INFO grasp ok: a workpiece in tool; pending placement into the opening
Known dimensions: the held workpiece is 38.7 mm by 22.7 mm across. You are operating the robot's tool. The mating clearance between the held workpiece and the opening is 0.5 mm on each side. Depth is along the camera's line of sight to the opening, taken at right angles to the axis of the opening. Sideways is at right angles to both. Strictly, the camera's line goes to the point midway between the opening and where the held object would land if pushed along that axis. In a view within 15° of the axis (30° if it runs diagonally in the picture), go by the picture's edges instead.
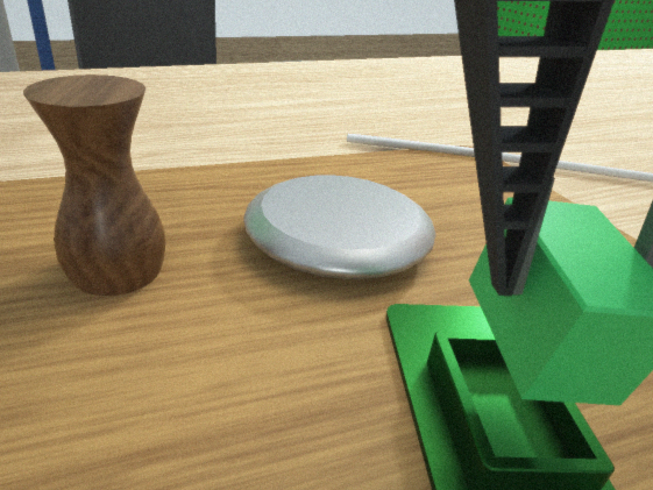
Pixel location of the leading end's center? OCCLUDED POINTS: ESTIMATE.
(534, 338)

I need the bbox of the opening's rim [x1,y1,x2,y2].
[447, 338, 597, 459]

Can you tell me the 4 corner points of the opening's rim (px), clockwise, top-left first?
(447, 338), (526, 340), (597, 459), (495, 456)

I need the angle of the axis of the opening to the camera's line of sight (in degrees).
48.9 deg

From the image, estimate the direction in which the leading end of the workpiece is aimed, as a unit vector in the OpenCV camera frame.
[-0.13, 0.77, 0.63]

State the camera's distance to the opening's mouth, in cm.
14.7 cm

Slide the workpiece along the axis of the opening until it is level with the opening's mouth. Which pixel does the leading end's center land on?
(514, 383)

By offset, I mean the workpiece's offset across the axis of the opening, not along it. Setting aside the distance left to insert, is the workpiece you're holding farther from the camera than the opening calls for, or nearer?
Farther

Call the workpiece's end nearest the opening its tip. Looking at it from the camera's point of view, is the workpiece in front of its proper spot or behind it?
behind

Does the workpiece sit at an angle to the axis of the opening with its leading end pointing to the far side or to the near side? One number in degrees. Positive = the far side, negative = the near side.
1.9

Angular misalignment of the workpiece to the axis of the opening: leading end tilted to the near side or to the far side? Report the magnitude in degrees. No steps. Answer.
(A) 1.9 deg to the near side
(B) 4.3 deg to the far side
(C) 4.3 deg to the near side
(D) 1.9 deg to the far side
D

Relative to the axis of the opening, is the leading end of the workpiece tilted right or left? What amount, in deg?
left, 6.6 deg

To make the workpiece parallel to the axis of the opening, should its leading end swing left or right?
right

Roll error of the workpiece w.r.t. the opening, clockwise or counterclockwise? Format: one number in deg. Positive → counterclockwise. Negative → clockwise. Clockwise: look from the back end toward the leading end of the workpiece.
0.8
